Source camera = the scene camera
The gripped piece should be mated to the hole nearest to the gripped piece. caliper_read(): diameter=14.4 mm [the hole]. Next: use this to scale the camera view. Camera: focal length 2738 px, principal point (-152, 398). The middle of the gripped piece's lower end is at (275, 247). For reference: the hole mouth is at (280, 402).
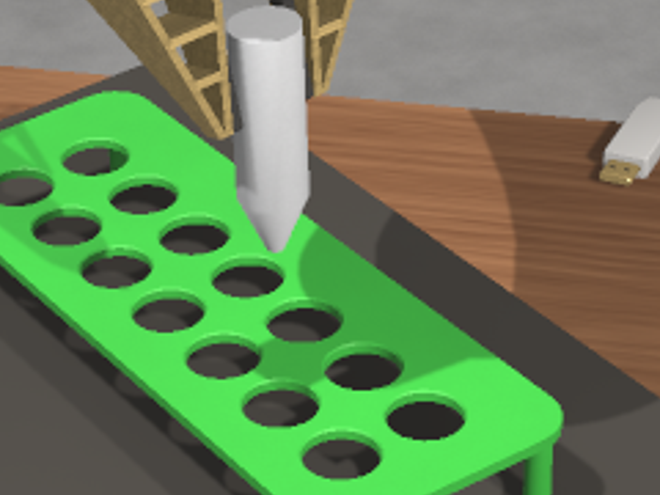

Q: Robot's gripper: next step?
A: It's lined up and straight, so slide it straight in.

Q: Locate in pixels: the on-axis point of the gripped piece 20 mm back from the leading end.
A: (270, 151)

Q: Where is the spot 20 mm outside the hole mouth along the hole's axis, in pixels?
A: (277, 315)

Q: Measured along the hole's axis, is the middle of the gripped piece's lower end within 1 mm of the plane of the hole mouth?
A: no

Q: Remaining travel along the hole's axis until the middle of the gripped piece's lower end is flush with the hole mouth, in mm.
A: 35 mm

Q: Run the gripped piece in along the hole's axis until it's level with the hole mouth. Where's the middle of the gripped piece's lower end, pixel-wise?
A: (280, 402)

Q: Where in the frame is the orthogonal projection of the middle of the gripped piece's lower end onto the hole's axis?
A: (275, 247)

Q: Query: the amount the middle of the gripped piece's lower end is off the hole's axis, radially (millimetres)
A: 0
